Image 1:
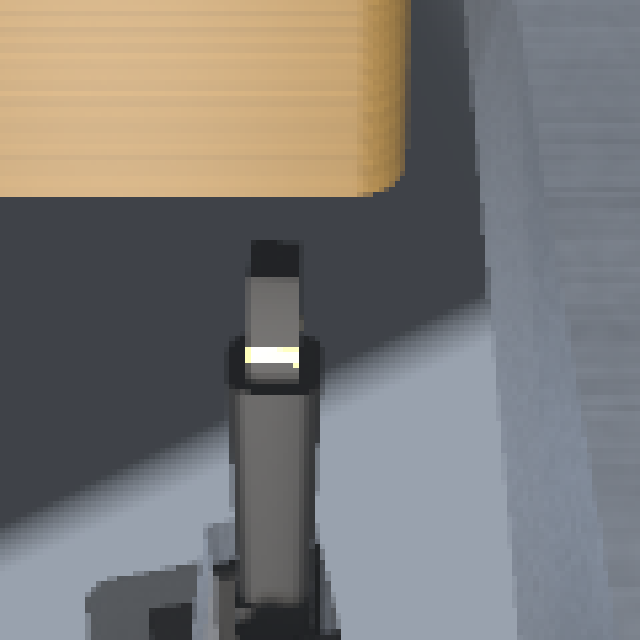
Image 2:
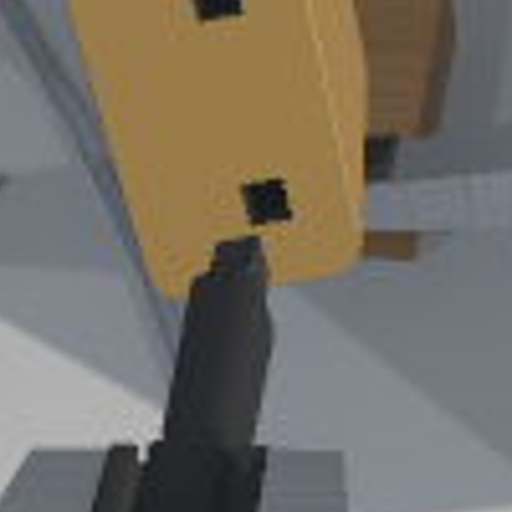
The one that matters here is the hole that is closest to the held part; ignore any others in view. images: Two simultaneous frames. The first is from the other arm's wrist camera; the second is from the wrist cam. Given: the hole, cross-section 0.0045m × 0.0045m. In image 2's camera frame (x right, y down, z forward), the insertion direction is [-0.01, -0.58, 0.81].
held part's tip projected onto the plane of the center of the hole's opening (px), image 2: (255, 195)
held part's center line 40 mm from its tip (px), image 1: (274, 573)
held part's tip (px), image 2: (243, 258)
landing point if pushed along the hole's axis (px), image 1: (272, 109)
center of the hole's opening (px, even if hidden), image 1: (283, 117)
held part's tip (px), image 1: (274, 258)
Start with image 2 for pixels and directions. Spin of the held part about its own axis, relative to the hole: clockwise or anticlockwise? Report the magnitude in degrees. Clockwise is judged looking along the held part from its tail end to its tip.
Can't tell exactly from this view: probably between 23° clockwise and 7° anticlockwise. A closer look or another angle would help.
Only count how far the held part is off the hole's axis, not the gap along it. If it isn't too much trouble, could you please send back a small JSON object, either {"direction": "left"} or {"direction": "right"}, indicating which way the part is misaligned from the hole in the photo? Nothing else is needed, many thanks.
{"direction": "left"}
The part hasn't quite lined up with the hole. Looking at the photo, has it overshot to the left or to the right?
It has overshot to the left.
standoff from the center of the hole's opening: 15.8 mm
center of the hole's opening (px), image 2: (266, 202)
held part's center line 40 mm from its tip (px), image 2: (200, 472)
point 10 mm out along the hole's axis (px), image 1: (284, 214)
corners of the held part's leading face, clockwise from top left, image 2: (215, 242), (258, 232), (270, 273), (228, 282)
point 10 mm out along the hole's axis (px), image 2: (259, 241)
